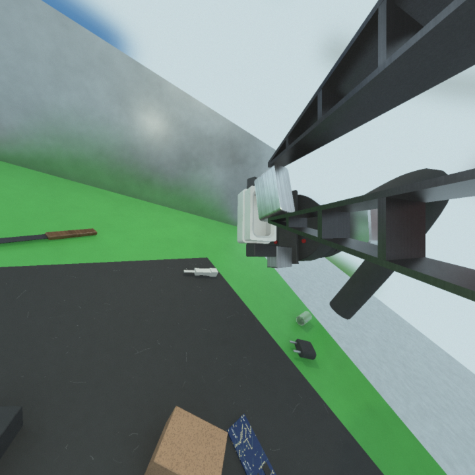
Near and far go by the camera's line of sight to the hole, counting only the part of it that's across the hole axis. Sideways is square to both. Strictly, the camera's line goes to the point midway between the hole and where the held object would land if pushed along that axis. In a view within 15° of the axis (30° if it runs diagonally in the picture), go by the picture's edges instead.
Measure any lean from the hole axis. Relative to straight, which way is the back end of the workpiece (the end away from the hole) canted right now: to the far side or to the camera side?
Far side

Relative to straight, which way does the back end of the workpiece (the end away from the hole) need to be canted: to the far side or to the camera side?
Camera side

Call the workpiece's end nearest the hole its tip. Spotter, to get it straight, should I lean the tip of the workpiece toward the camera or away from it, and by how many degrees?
Away from the camera, 13°

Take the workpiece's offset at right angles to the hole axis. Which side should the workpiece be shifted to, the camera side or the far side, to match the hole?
The far side, 2.0 mm.

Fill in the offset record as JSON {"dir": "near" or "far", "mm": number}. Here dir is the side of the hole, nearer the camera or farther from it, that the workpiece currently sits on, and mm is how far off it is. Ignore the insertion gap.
{"dir": "near", "mm": 2.0}

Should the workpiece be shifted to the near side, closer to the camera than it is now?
No

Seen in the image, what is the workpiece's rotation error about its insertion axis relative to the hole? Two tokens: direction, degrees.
anticlockwise 3

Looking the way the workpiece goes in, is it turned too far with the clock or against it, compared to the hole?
Against it

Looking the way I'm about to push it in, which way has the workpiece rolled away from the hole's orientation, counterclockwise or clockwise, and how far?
Counterclockwise, 3°.

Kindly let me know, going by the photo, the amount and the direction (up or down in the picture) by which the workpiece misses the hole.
Up, 9.4 mm

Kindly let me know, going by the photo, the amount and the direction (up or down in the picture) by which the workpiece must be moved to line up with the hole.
Down, 9.4 mm
